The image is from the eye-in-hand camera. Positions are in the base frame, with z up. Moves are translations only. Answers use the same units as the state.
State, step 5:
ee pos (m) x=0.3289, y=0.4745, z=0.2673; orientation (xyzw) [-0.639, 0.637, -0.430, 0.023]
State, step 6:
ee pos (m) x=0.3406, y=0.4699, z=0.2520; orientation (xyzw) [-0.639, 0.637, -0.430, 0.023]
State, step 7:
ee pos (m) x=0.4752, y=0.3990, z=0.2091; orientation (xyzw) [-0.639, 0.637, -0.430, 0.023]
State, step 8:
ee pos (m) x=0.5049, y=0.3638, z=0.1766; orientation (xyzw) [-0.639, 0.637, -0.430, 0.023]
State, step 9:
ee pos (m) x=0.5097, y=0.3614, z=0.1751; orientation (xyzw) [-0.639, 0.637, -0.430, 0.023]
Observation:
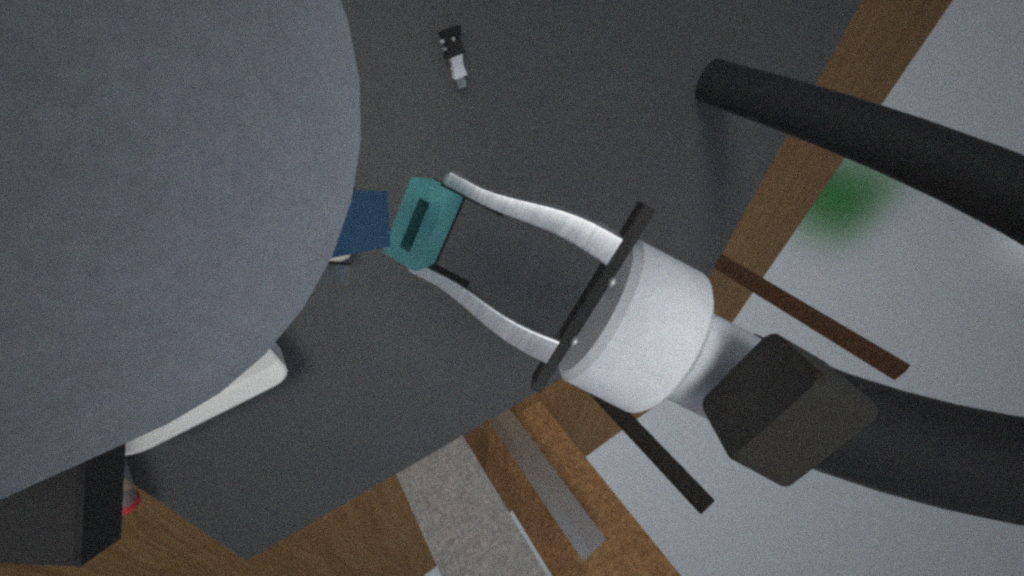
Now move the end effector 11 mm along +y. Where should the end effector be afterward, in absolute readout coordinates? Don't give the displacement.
x=0.5097, y=0.3724, z=0.1751
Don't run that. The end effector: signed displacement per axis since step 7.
x=0.0345, y=-0.0376, z=-0.0340
